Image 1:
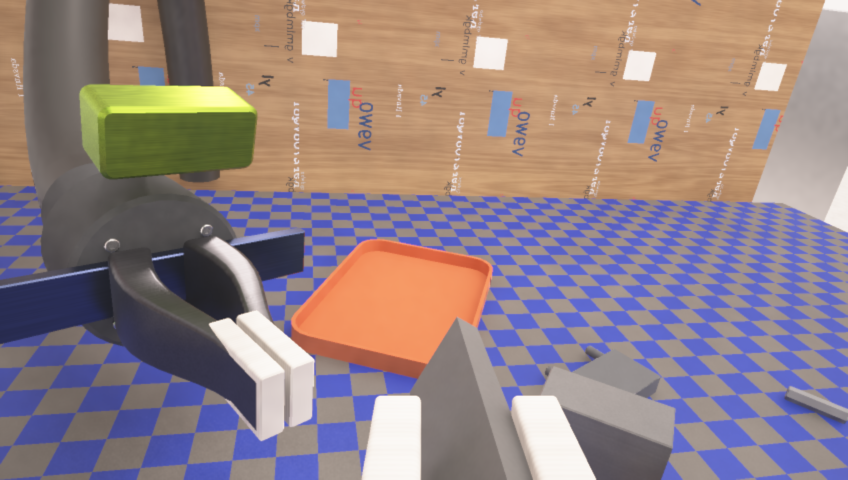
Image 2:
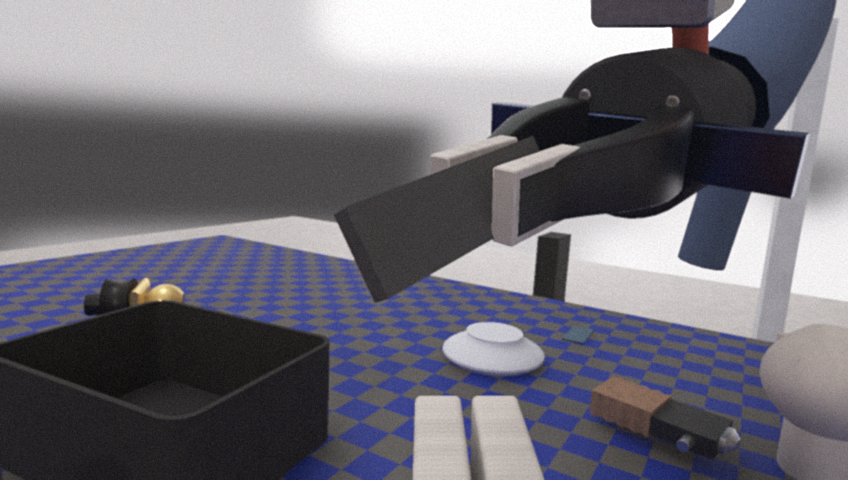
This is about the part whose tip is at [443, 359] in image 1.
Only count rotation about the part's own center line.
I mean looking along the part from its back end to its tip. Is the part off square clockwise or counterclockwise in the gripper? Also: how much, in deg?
31 degrees clockwise
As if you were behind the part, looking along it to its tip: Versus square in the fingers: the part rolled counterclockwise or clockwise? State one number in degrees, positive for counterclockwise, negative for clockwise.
-31
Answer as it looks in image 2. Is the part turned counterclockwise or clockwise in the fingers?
Counterclockwise
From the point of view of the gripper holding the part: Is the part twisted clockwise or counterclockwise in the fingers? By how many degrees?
31 degrees clockwise
